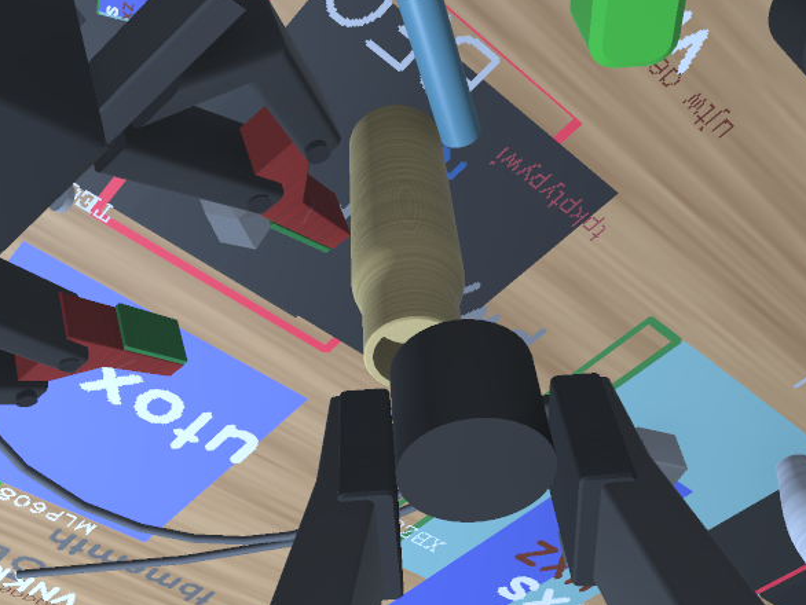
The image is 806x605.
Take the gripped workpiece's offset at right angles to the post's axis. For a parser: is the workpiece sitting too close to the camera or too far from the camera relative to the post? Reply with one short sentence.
It is too close to the camera.
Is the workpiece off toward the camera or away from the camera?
toward the camera
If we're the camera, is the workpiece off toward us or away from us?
toward us
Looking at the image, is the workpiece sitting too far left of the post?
No
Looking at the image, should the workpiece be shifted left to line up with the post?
Yes
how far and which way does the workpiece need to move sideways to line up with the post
9.8 mm left
